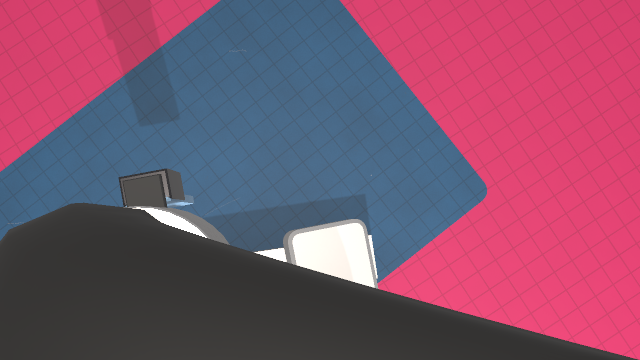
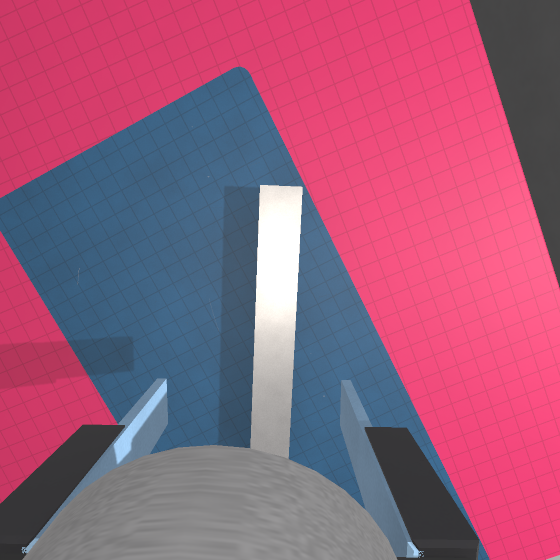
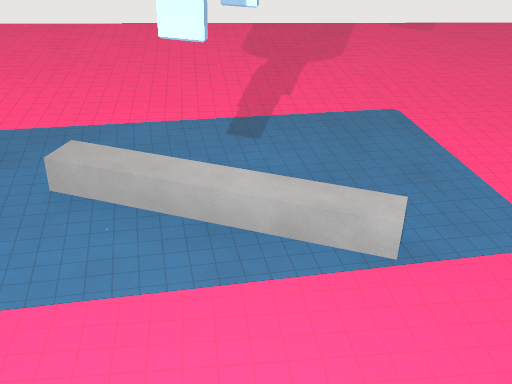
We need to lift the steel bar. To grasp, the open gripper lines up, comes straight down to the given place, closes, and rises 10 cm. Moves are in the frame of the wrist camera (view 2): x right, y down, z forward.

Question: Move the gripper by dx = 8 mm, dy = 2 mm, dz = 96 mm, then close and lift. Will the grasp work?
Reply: Yes.

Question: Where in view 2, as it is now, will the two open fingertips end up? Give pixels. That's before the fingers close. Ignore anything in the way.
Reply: [220, 357] and [328, 358]

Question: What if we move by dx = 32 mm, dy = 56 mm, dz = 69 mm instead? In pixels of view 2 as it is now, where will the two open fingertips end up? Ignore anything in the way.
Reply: [250, 450] and [370, 451]

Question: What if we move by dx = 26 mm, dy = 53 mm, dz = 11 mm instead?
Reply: [228, 501] and [389, 503]

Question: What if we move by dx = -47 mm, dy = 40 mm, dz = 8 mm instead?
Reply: [73, 478] and [237, 480]

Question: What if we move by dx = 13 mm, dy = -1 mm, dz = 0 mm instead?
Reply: [197, 396] and [369, 398]

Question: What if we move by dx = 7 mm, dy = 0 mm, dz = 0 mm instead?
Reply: [182, 400] and [354, 401]

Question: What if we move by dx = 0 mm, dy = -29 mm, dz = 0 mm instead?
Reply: [168, 337] and [340, 338]

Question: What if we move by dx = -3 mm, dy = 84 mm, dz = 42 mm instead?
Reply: [186, 521] and [323, 522]
